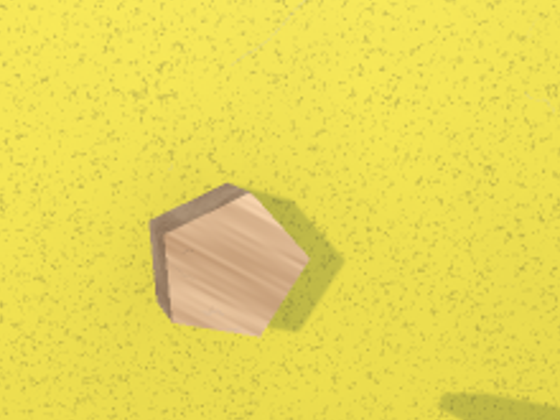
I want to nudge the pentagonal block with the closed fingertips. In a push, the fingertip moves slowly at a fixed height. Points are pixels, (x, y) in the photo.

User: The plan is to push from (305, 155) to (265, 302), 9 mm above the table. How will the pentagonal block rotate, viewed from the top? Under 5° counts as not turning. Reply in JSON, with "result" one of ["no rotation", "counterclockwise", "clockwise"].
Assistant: {"result": "clockwise"}
